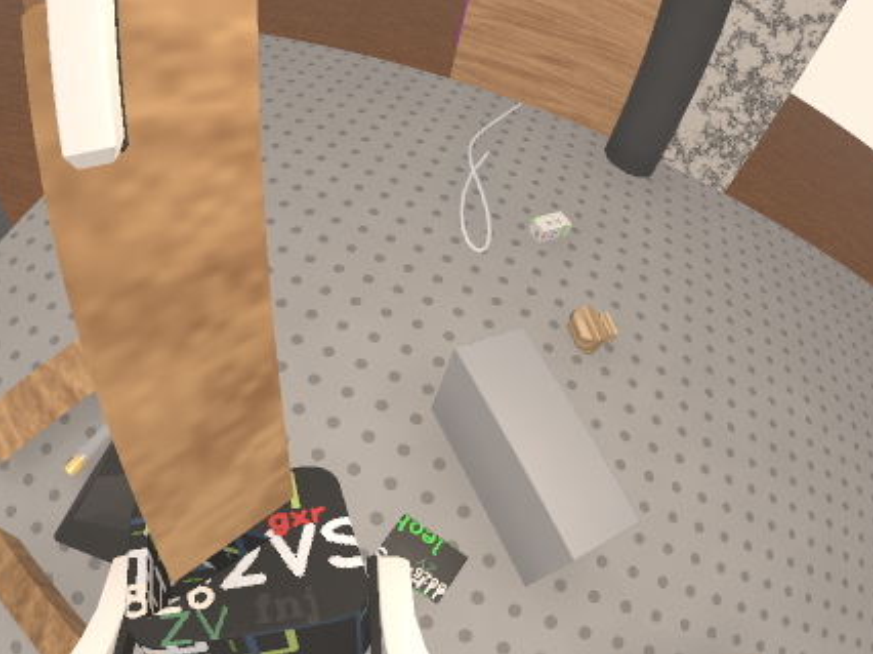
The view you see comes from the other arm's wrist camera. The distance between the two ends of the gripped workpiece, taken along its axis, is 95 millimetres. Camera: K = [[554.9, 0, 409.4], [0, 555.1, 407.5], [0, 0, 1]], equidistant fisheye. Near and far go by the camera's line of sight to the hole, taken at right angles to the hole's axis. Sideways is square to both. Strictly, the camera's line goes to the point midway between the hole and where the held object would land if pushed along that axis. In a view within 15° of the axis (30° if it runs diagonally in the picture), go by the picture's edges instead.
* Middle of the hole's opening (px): (188, 550)
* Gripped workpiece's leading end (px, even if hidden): (210, 518)
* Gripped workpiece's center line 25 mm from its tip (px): (184, 424)
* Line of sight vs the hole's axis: 40.9 degrees
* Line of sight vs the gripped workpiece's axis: 43.3 degrees
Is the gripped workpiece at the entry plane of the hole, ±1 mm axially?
No
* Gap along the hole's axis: 9.9 mm
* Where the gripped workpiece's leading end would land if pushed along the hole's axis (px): (220, 547)
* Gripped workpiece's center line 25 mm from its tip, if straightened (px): (184, 424)
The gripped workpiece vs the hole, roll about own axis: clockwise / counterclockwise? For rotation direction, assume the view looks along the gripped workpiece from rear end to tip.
Counterclockwise
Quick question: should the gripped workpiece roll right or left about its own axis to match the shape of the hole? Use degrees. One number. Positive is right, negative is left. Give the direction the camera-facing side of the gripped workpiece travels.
-3.7
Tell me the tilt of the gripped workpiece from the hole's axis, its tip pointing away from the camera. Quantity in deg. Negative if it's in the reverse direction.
0.0
